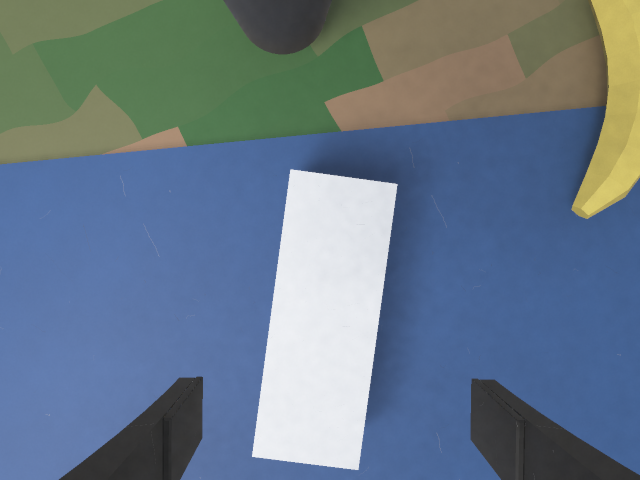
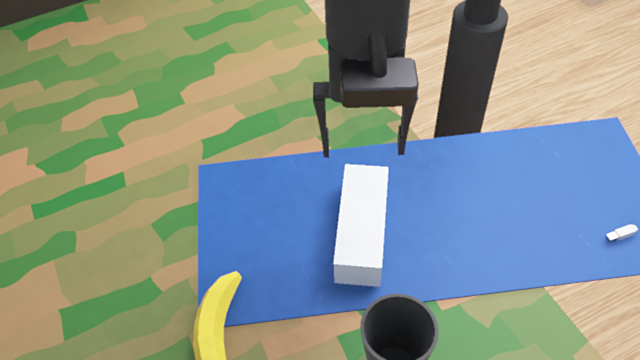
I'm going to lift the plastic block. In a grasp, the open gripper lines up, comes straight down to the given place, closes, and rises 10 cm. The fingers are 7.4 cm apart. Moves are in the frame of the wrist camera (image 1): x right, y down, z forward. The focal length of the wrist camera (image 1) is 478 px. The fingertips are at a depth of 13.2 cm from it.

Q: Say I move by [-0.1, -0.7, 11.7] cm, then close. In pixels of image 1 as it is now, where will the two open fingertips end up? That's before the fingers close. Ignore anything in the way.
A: [256, 314] and [398, 315]

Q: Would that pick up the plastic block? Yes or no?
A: Yes
